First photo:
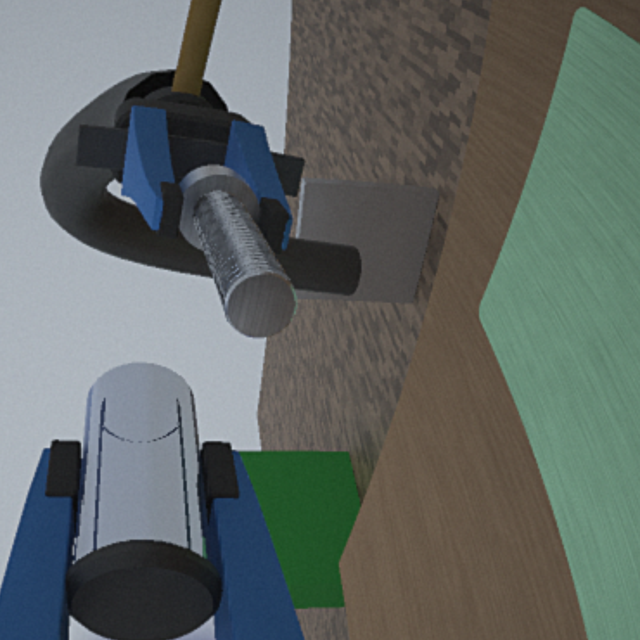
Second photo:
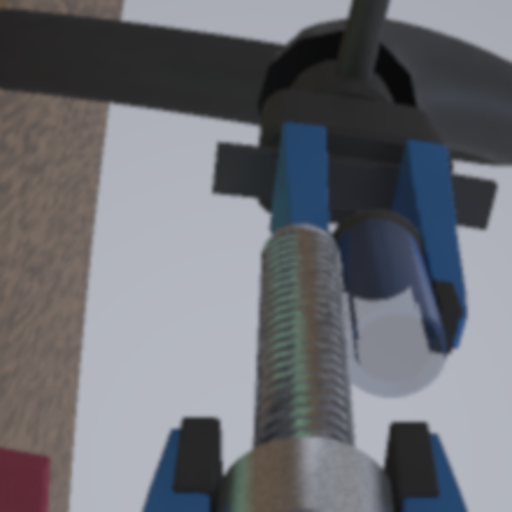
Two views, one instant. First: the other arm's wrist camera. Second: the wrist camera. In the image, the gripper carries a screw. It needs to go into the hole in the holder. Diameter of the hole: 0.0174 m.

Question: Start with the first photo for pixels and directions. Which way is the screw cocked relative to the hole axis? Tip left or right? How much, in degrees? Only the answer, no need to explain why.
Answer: 2° right
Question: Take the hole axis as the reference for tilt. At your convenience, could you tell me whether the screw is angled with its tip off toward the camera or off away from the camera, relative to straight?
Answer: Toward
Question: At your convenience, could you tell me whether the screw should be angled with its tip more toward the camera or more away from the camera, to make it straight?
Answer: Away
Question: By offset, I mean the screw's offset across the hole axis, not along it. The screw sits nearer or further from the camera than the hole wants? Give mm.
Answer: Nearer, 17.9 mm.
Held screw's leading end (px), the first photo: [261, 306]
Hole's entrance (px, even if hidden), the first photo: [140, 406]
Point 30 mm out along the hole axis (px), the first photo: [139, 332]
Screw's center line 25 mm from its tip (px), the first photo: [241, 262]
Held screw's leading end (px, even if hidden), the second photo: [299, 256]
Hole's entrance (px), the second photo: [394, 354]
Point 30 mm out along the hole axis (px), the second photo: [409, 437]
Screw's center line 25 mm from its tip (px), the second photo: [301, 331]
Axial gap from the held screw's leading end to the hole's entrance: 5.3 mm
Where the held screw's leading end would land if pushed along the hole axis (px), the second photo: [299, 245]
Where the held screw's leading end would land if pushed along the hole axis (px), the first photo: [265, 320]
